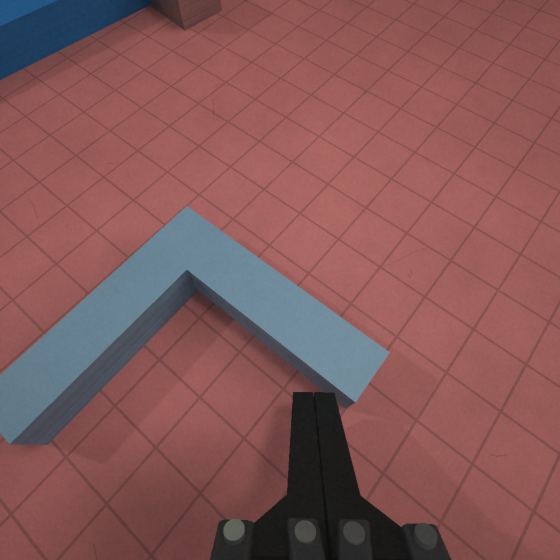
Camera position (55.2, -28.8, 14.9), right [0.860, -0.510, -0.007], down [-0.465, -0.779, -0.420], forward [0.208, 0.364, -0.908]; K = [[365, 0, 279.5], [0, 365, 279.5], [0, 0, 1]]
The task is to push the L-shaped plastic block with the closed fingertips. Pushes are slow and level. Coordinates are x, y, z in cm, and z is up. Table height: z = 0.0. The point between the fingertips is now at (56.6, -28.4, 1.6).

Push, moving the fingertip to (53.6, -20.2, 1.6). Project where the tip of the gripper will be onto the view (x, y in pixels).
(142, 270)

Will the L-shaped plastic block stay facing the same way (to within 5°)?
Yes.
